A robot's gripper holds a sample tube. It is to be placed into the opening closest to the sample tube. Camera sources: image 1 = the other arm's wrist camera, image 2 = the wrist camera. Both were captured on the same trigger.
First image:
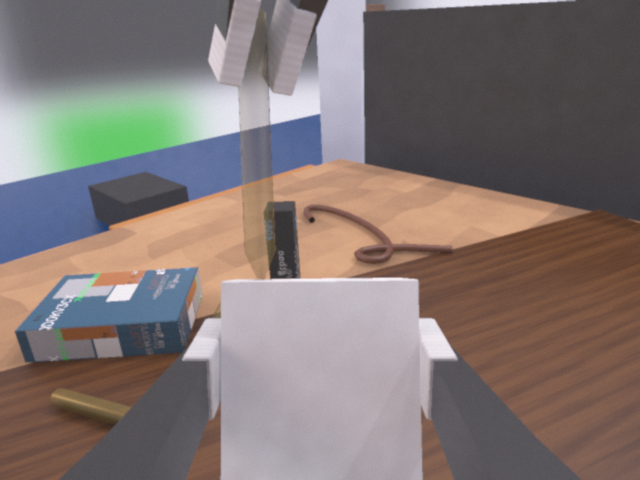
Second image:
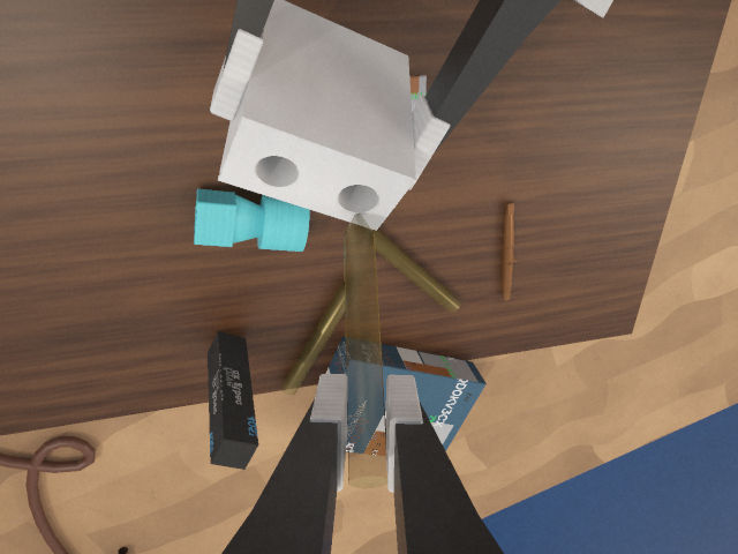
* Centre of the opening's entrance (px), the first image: [269, 279]
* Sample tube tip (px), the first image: [261, 278]
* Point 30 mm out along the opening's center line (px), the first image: [269, 187]
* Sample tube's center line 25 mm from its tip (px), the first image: [258, 204]
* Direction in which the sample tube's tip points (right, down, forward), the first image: [0.04, 1.00, -0.03]
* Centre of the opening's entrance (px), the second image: [358, 200]
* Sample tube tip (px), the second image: [358, 215]
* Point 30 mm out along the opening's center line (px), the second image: [356, 273]
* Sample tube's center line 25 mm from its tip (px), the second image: [360, 274]
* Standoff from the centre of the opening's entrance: 0.2 mm
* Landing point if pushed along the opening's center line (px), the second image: [358, 215]
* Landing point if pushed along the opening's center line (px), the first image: [261, 279]
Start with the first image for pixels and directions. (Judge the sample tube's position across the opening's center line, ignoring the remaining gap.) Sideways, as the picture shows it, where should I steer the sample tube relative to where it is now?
Further right
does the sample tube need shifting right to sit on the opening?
yes
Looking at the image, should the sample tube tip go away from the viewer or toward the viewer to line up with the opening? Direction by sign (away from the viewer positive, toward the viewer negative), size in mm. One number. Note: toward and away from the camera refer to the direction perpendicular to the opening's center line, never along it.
-7.2
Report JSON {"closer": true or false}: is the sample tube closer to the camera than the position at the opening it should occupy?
{"closer": false}
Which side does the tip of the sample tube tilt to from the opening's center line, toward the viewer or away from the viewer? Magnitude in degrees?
1 deg away
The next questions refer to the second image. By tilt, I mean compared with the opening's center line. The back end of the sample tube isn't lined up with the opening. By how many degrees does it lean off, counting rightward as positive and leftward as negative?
+2°
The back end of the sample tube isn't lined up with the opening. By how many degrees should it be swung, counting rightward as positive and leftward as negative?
-2°
